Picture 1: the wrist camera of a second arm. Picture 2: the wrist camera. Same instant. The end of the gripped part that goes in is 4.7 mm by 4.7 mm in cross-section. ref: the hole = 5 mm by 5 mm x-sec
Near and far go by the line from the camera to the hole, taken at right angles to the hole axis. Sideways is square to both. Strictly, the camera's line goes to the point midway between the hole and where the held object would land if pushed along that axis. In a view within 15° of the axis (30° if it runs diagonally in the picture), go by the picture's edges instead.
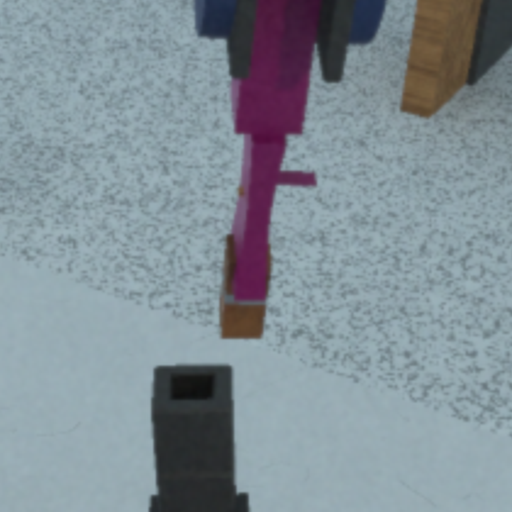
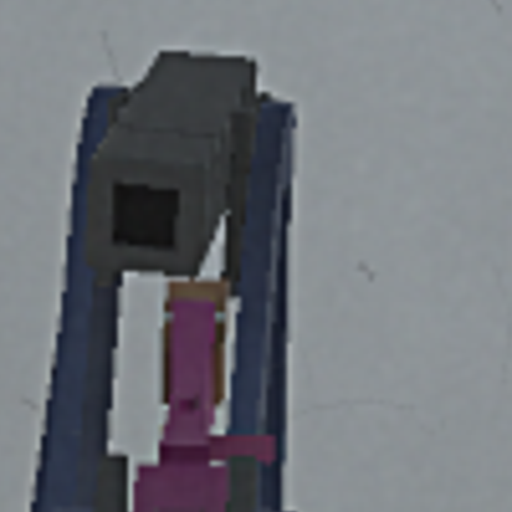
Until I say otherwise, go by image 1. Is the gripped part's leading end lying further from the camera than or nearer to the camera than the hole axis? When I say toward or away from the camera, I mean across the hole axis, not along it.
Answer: Nearer
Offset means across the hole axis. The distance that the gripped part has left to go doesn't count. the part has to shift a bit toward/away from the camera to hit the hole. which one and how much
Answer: away, 3.6 mm
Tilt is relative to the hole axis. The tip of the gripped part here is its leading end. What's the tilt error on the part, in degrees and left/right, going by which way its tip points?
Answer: 6° left
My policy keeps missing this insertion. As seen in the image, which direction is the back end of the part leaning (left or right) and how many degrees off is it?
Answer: Right, 6 degrees
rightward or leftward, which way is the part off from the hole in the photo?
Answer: rightward
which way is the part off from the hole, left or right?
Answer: right
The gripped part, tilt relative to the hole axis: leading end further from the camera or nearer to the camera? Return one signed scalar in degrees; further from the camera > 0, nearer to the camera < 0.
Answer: 11
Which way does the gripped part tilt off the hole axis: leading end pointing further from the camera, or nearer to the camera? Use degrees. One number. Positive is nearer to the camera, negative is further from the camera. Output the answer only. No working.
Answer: -11
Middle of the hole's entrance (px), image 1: (192, 385)
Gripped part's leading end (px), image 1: (239, 325)
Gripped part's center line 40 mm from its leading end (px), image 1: (277, 14)
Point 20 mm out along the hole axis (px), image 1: (185, 242)
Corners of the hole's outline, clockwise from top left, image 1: (172, 374), (213, 373), (212, 397), (171, 398)
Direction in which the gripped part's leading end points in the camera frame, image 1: [-0.09, 0.69, 0.72]
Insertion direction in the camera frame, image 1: [0.02, 0.81, 0.59]
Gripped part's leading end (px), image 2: (196, 304)
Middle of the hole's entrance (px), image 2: (144, 217)
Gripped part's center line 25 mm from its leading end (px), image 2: (186, 475)
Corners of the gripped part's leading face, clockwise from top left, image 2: (166, 278), (226, 278), (226, 331), (167, 330)
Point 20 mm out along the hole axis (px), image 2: (106, 289)
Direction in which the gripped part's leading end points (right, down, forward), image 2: [0.02, -0.42, 0.91]
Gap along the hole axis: 11.0 mm
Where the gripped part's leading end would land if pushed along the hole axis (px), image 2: (213, 264)
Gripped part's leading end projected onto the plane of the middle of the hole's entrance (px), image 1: (241, 401)
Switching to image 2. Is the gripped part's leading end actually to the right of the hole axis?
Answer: Yes
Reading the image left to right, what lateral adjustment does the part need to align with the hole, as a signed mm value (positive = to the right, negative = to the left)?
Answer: -6.8 mm
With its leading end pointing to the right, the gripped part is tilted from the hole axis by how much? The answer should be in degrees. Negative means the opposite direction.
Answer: -9
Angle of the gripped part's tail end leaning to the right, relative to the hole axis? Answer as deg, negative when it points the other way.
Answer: 9
